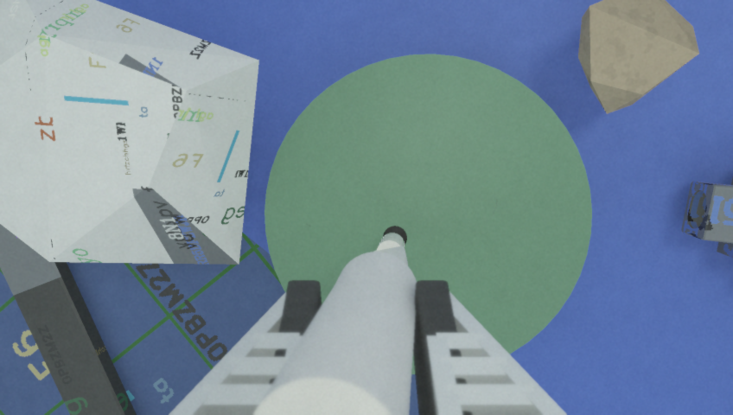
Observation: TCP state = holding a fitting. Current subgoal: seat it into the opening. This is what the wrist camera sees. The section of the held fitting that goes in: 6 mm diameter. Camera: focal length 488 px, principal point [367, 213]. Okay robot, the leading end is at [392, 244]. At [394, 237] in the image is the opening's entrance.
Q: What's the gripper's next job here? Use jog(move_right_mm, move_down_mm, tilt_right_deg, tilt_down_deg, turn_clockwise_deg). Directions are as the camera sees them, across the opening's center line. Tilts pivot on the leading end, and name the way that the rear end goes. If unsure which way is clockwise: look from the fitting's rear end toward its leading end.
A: jog(0.1, 0.0, 0, 0, 0)
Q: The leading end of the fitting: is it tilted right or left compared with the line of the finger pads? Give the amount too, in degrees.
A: 6.8° right
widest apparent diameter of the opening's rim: 24 px
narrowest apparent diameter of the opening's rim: 24 px
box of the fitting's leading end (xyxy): [380, 232, 404, 256]
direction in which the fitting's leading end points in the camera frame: [0.12, -0.15, 0.98]
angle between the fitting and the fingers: 28.2°
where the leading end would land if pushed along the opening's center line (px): [394, 237]
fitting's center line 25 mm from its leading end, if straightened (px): [383, 271]
